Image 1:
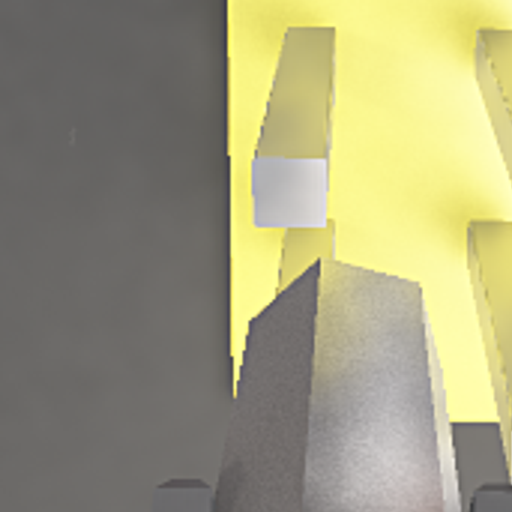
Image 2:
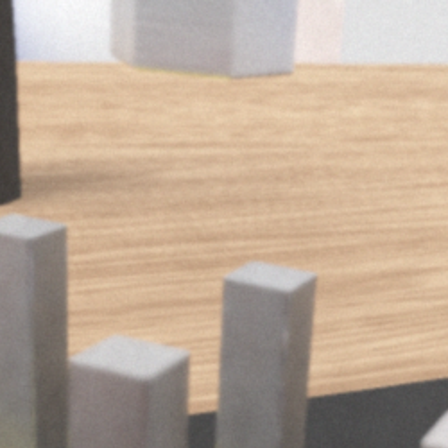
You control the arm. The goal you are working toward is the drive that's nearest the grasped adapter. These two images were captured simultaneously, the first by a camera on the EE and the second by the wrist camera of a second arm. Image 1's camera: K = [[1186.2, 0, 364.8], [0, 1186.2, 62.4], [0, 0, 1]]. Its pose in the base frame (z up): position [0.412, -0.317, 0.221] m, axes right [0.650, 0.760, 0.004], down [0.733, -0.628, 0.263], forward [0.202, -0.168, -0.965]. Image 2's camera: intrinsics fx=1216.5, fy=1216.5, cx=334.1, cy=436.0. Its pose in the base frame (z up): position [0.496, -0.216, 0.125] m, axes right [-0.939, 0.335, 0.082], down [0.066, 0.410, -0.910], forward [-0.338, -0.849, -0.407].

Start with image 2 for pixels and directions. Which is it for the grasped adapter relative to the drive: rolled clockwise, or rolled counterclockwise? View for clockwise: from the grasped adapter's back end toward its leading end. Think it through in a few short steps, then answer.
Across its leading end, its midline runs from [115, 56] to [287, 73]
Matched to the drive, that would run from [124, 53] to [281, 76]
So it's rolled about 15° counterclockwise
Final answer: Counterclockwise
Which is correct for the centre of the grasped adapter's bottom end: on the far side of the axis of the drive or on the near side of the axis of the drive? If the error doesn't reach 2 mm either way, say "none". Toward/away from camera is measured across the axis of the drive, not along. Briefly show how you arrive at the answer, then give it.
Image 2: leading end at [201, 64], drive at [270, 275]
Image 1: leading end at [346, 345], drive at [289, 193]
Let g be the gap along the axis, d the offset away from image 2's camera, and s the offset to the right in image 2
s ≈ -9.8 mm
In image 2 it looks 23.7 mm out along the axis: 0.96 g + 0.29 d + 0.01 s = 23.7
In image 1 it looks 8.6 mm across the axis (right is positive): -0.83 d - 0.55 s = 8.6
Solving: g = 26.0 mm, d = -3.9 mm
Final answer: Near side
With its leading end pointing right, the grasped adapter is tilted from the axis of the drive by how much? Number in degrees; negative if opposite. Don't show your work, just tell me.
0
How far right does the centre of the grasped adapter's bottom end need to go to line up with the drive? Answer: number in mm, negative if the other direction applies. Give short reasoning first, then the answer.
Leading end at [201, 64], drive at [270, 275]
Gap along the axis ≈ 26.0 mm
Pushed straight on, it lands at [193, 279]
Its miss has a component of 77.2 px left
Scale that way ≈ 7.9 px/mm
Offset = 77.2 / 7.9 = 9.8 mm
Final answer: 9.8
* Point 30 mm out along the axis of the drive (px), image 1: [272, 300]
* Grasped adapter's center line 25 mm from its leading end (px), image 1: [343, 485]
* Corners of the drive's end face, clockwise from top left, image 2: [221, 277], [253, 260], [318, 273], [289, 291]
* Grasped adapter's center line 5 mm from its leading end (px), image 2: [202, 19]
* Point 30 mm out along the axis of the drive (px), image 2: [286, 32]
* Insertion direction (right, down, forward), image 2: [-0.08, 0.91, 0.41]
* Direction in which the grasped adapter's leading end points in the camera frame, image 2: [-0.08, 0.91, 0.41]
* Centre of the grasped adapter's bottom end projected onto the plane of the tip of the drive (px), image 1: [348, 245]
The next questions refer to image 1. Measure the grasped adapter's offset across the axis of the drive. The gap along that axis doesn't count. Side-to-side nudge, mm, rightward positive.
-8.2 mm
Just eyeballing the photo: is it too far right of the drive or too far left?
It's too far right.
